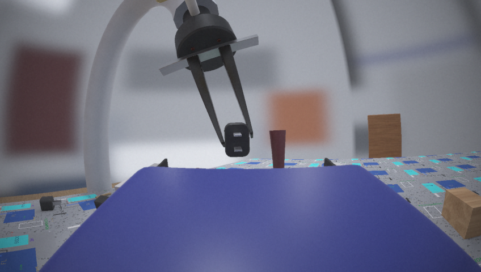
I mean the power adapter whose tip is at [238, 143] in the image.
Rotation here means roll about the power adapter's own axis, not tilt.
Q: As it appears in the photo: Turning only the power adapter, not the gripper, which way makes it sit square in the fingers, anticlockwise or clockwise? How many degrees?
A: Anticlockwise, 16°

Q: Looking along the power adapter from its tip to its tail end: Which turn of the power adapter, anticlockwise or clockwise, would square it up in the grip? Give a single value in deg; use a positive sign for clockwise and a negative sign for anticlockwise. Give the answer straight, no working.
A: -16

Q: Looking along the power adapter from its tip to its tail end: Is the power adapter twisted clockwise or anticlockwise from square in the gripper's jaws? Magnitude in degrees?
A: Clockwise, 16°
